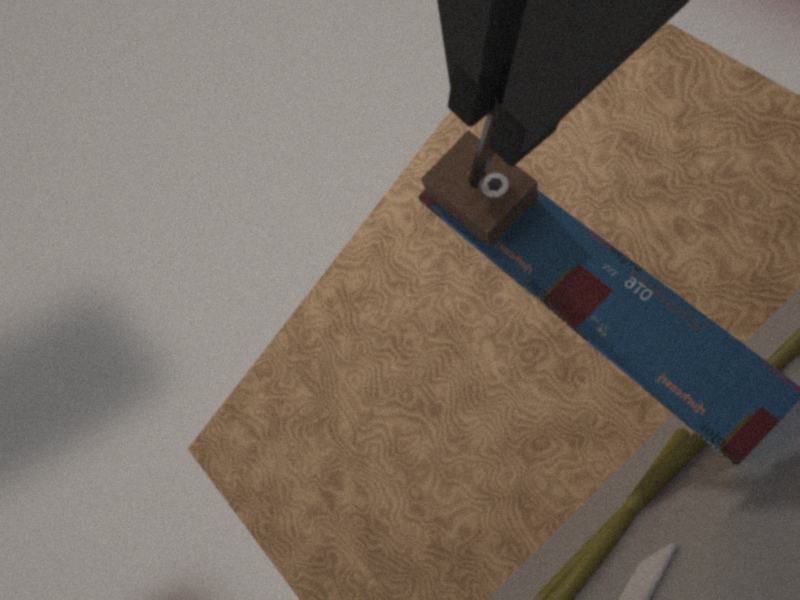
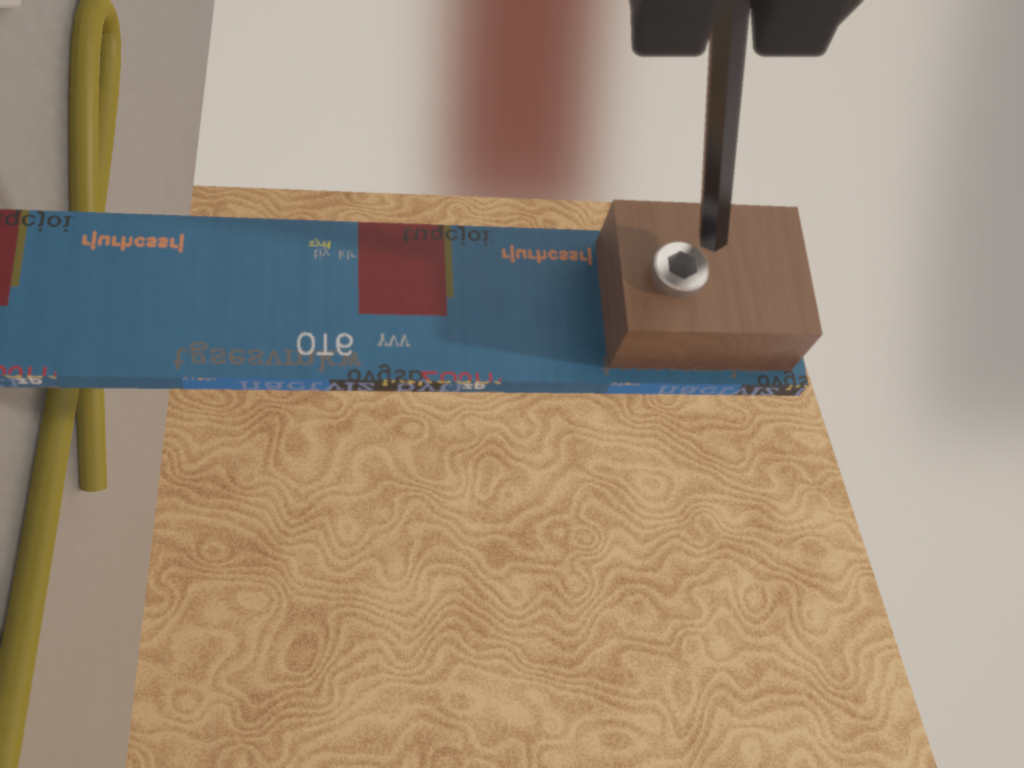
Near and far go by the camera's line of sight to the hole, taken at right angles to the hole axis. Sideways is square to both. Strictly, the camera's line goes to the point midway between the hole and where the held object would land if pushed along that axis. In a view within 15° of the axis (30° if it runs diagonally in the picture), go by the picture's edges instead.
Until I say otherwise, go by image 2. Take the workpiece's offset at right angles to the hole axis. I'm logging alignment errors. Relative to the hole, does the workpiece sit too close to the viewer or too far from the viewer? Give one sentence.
It sits too far from the viewer.

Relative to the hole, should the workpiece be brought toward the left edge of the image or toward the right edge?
It should be brought toward the left edge.

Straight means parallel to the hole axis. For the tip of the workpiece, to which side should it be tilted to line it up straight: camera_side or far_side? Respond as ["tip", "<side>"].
["tip", "camera_side"]

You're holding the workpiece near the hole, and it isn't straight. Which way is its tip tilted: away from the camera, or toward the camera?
away

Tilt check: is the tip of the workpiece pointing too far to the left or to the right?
right
